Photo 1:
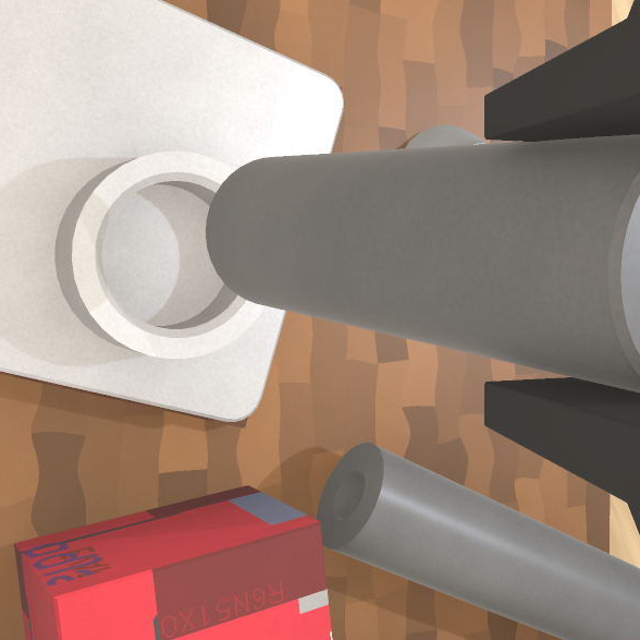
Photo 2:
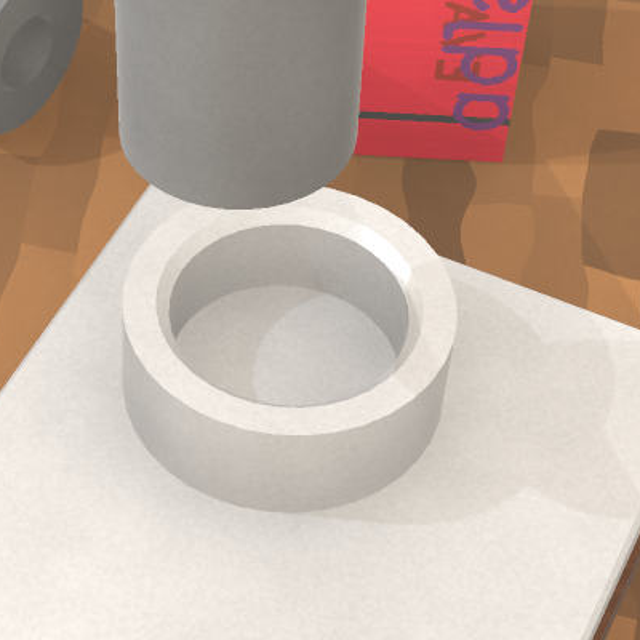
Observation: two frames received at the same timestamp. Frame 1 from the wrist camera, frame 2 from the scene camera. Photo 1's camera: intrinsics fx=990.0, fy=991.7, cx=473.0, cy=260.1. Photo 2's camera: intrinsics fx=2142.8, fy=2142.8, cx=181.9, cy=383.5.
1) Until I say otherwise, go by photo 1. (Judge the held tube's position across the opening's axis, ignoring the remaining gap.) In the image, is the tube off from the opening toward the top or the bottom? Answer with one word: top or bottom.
top
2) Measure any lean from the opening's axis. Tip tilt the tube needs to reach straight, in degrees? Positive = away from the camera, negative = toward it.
+2°
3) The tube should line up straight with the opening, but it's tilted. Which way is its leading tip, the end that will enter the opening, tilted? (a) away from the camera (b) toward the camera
b
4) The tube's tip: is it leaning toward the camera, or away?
toward
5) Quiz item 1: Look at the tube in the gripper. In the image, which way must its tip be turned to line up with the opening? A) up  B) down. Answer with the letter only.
B
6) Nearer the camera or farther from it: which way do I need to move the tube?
Nearer the camera.
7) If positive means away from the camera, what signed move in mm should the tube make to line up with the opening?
-8 mm
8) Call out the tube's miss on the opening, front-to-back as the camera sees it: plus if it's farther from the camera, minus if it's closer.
+8 mm
